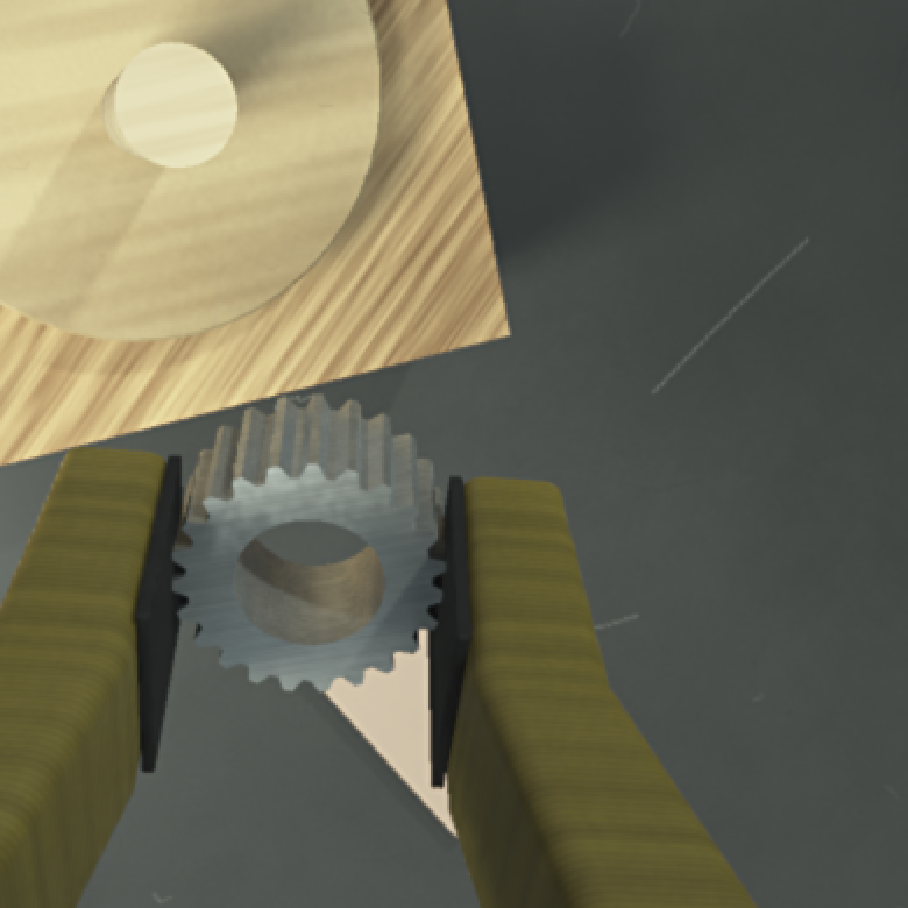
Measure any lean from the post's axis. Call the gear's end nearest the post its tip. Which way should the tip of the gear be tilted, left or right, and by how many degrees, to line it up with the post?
Left, 12 degrees
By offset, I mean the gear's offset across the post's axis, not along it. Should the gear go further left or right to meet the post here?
left
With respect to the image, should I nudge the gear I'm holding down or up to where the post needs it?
up
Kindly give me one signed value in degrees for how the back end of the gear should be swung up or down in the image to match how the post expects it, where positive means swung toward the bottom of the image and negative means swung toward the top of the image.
-17°
